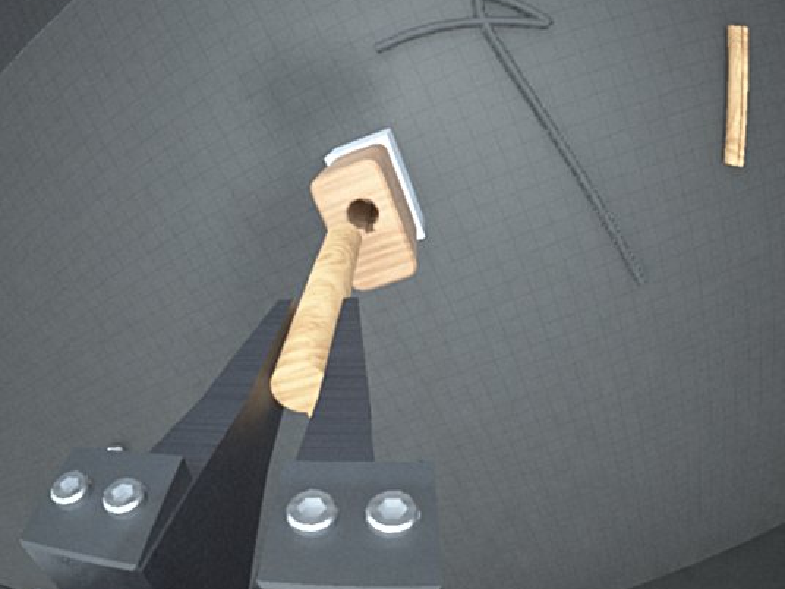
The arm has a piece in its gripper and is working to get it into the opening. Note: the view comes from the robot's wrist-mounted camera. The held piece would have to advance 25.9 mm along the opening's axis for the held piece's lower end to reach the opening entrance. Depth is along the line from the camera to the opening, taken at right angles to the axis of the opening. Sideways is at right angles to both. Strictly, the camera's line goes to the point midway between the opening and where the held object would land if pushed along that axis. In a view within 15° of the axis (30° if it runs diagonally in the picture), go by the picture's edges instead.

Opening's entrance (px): (362, 214)
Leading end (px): (344, 238)
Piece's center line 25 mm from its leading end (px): (335, 268)
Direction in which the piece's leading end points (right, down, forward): [0.01, -0.51, 0.86]
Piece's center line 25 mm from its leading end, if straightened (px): (332, 266)
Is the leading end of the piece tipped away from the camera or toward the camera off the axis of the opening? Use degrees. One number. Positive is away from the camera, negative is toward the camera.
-1
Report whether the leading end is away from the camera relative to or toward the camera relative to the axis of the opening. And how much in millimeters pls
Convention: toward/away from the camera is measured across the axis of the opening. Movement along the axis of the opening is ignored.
2.5 mm away
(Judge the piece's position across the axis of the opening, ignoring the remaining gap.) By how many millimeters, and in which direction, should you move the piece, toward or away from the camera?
2.5 mm toward the camera
